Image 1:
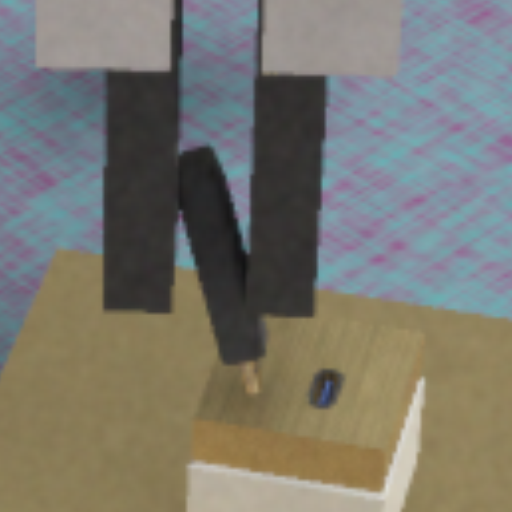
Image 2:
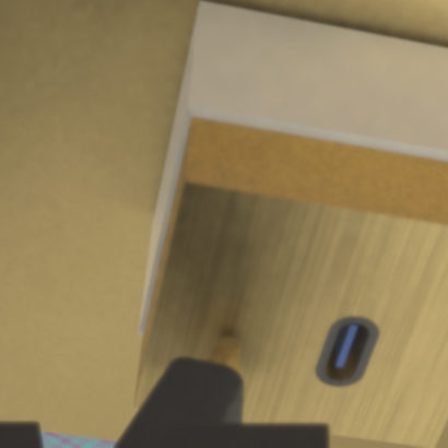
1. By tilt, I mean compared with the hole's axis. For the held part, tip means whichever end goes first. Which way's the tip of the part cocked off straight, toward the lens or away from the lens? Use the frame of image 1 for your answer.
Toward
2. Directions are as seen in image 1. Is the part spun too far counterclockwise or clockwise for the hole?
Counterclockwise
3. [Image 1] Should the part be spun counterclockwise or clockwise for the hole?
Clockwise
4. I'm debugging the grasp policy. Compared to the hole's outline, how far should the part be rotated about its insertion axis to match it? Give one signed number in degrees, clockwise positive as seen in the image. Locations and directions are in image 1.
11.6°
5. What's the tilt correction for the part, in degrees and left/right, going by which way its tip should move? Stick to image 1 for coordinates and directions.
16.3° left
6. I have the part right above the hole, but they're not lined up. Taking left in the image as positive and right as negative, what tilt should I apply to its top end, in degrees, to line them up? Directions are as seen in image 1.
-16.3°
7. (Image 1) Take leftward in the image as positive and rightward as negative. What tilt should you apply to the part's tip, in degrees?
16.3°
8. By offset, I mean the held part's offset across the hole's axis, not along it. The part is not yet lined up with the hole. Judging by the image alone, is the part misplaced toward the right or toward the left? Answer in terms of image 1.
Toward the left
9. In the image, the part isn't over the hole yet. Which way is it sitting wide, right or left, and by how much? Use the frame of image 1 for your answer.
Left, 12 mm
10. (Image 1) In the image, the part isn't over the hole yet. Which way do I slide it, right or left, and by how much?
Right, 12 mm
